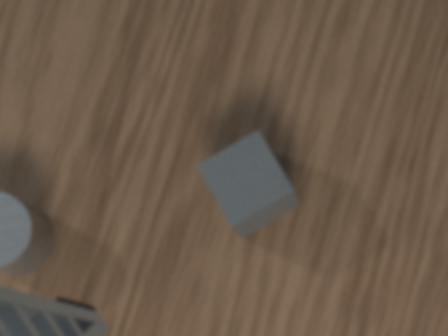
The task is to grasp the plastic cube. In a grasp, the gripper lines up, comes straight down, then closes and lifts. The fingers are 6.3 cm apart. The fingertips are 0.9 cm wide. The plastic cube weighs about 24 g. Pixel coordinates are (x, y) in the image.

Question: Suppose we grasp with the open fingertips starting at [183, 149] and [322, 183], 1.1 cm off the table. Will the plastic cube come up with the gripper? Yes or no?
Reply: No
